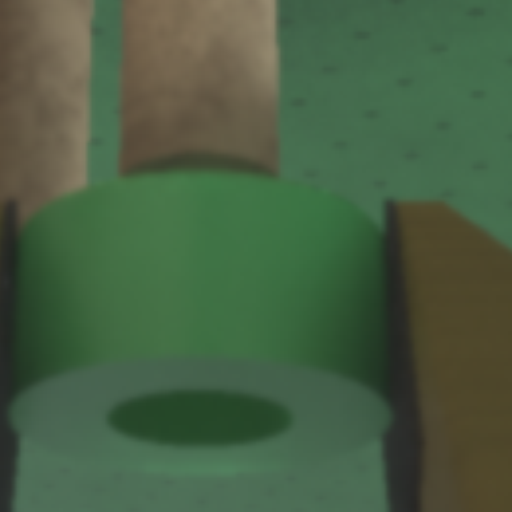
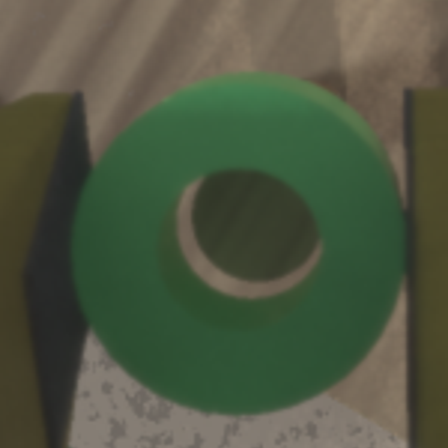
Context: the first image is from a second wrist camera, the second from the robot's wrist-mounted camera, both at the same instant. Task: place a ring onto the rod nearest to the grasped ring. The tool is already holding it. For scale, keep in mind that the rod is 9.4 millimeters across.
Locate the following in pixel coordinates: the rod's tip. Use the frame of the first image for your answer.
x=199, y=184
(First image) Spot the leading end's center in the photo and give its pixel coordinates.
x=200, y=241
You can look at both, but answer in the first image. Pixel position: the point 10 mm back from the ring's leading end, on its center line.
x=200, y=417
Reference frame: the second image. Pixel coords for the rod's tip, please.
x=258, y=216
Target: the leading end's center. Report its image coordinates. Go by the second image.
x=252, y=223
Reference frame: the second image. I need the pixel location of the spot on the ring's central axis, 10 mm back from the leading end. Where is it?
x=239, y=249
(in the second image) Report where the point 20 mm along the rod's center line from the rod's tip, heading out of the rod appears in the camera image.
x=230, y=271
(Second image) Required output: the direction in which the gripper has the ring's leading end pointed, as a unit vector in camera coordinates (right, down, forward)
[-0.03, -0.01, 1.00]
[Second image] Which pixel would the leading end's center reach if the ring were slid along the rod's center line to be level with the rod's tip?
x=256, y=215
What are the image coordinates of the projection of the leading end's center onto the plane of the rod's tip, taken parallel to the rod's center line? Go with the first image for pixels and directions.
x=200, y=185
